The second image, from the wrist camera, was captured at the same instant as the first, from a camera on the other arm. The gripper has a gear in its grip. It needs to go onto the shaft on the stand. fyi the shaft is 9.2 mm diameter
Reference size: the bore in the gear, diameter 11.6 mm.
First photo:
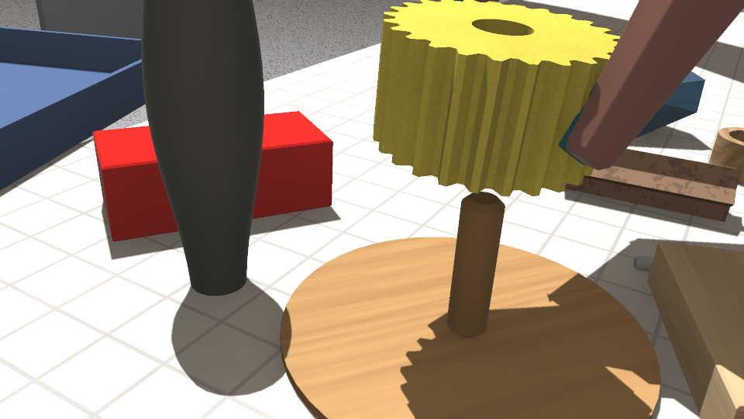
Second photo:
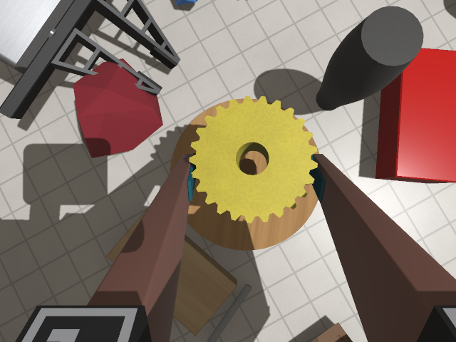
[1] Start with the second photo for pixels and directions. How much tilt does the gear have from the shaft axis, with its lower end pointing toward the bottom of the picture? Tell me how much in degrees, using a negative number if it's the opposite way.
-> 0

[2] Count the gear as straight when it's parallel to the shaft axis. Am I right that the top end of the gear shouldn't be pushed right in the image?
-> No

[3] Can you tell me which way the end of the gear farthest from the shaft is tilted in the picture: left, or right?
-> Left
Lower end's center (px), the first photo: [481, 142]
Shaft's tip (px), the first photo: [484, 198]
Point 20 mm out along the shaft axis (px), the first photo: [496, 106]
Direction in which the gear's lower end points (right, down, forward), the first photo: [-0.08, 0.86, 0.50]
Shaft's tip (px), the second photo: [246, 168]
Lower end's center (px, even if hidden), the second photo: [253, 164]
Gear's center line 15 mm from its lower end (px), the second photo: [252, 160]
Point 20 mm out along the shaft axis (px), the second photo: [248, 164]
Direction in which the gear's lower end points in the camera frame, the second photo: [0.09, 0.07, 0.99]
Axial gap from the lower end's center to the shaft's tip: 11.7 mm
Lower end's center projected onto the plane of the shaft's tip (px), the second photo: [251, 166]
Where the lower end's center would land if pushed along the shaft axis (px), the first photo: [474, 194]
